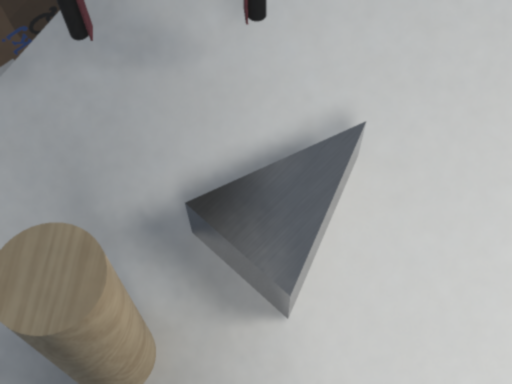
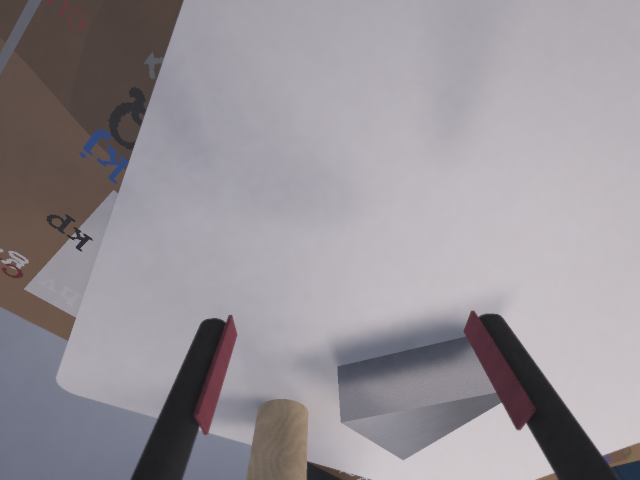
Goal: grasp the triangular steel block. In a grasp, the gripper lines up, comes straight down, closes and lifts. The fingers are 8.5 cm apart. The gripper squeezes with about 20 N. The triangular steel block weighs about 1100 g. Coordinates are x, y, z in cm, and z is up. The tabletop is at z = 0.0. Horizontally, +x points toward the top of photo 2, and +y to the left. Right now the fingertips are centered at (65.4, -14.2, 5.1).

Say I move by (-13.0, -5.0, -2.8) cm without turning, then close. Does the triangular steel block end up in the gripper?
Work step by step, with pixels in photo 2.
Open fingertips: (347, 419) and (469, 417)
Their height above the table: 2.3 cm
Way in: clear.
The fingers overlap it by 1.4 cm from their tips.
They meet a corner or a slope.
That's too steep for friction to hold.
Answer: No.
